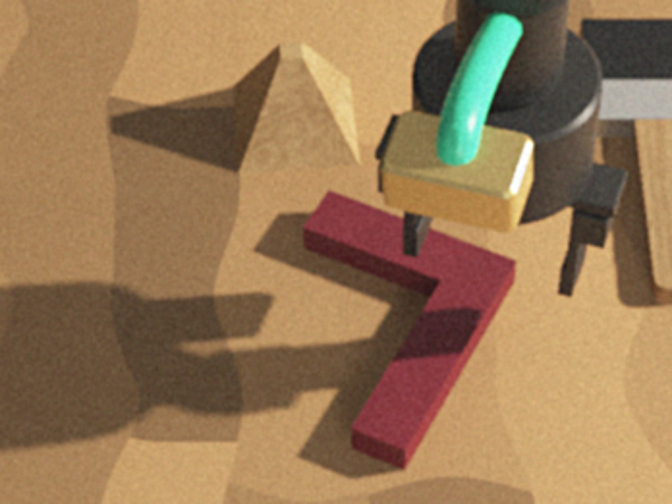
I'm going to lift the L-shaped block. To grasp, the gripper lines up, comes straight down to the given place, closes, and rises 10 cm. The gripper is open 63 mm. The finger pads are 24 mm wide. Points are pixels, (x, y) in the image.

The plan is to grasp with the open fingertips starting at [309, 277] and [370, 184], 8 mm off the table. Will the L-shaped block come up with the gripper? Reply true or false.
true
